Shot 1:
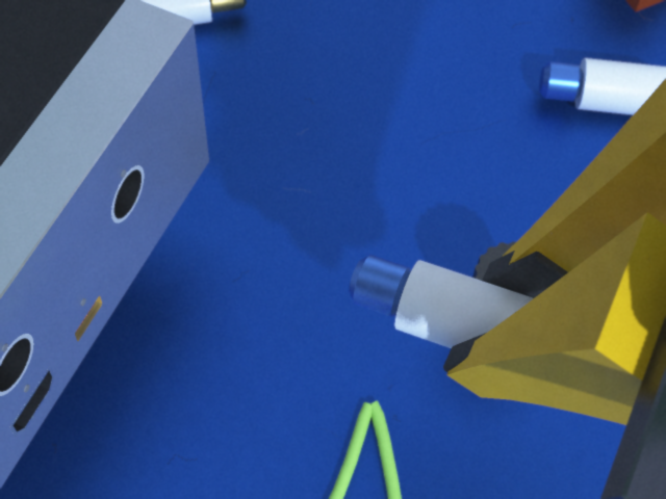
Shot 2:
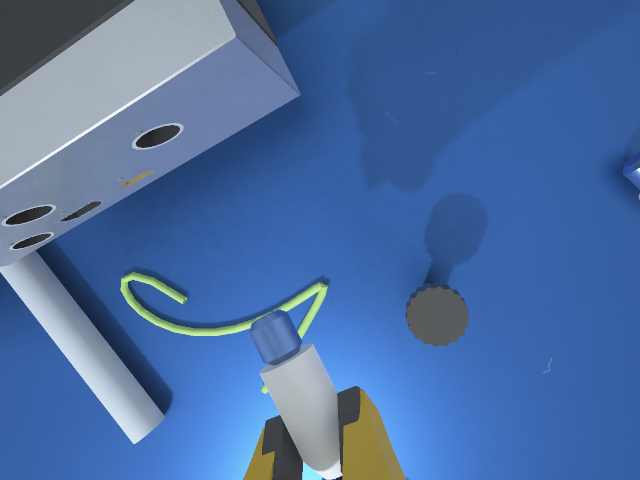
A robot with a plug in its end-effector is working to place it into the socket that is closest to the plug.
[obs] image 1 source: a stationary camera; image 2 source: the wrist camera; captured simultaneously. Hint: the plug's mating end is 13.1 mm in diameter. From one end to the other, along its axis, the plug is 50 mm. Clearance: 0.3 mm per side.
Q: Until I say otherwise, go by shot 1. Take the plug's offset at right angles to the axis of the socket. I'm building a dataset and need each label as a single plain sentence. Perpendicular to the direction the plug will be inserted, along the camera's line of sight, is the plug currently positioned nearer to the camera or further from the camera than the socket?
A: It is positioned further from the camera.

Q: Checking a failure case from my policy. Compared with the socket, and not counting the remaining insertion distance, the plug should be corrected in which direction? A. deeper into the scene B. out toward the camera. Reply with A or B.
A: B

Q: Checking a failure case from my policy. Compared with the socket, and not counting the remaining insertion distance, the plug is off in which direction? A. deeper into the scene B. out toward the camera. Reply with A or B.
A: A

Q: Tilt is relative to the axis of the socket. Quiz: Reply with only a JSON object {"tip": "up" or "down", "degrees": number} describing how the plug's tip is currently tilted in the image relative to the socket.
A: {"tip": "down", "degrees": 4}

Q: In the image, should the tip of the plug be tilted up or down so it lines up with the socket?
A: up

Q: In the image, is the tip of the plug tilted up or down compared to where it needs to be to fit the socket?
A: down

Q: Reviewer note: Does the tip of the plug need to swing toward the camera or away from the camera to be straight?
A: The tip needs to swing 3° toward the camera.

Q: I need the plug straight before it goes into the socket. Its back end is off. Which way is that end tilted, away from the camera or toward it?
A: Toward the camera.

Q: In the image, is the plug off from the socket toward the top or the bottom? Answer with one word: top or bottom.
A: top

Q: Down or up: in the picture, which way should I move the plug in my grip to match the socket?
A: down
